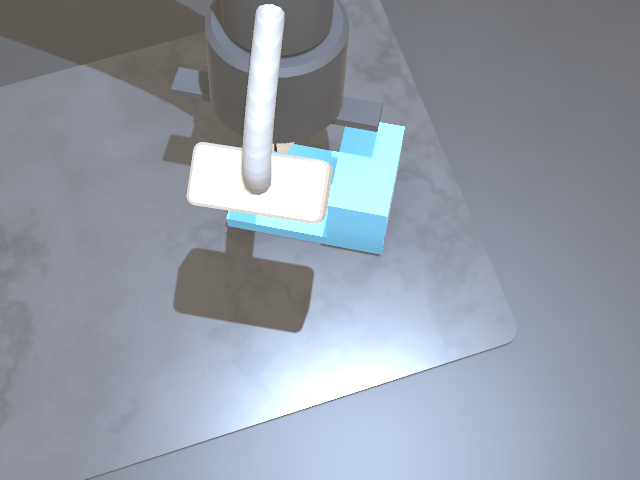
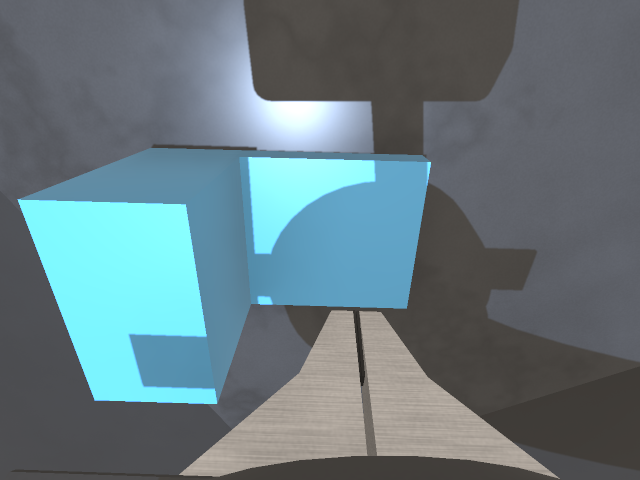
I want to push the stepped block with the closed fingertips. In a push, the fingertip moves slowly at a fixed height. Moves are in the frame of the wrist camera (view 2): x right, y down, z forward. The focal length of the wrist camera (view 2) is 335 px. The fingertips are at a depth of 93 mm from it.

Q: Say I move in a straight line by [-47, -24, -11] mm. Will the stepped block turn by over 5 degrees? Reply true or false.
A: true

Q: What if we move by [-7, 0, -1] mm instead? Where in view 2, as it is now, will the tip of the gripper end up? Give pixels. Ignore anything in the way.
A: [329, 316]

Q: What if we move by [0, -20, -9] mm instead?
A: [358, 243]
